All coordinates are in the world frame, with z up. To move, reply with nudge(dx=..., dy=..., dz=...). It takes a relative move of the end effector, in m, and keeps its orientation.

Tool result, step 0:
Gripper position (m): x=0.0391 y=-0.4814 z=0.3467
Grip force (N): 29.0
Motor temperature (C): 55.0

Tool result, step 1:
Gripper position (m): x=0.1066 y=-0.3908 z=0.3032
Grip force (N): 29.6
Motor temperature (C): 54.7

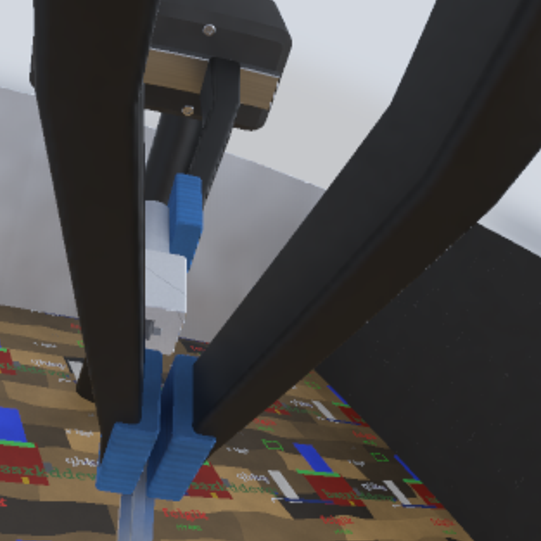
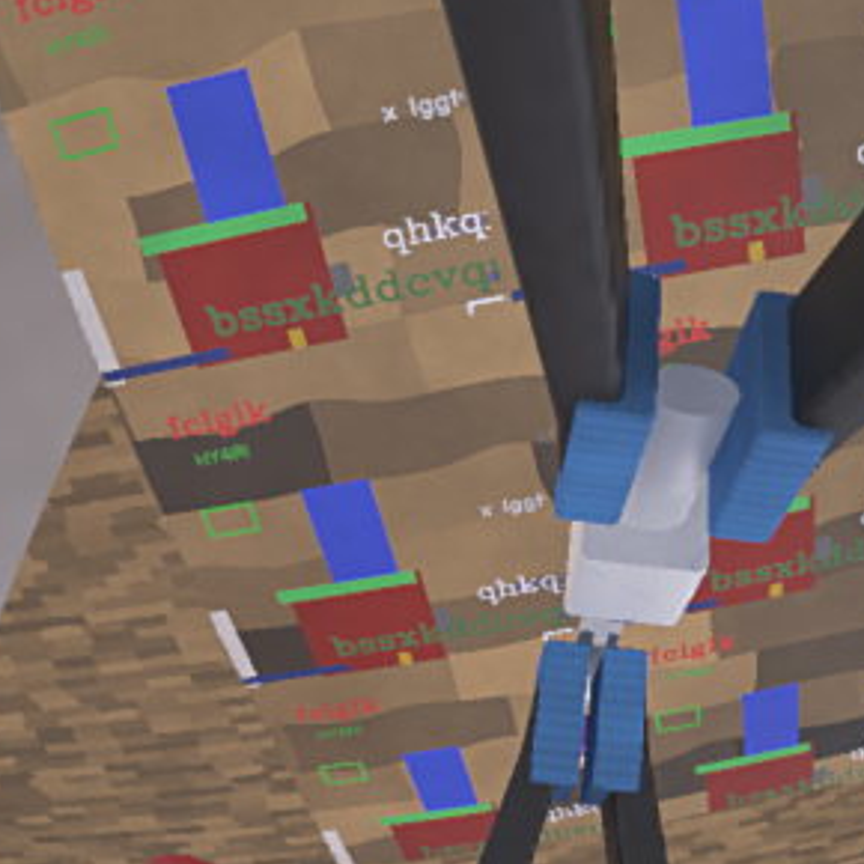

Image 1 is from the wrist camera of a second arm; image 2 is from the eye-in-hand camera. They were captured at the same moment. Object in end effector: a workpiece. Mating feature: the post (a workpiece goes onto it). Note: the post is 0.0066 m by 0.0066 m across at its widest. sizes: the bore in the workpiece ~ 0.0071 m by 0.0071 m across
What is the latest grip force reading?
29.6 N

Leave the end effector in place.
nudge(dx=0.0000, dy=0.0000, dz=0.0000)
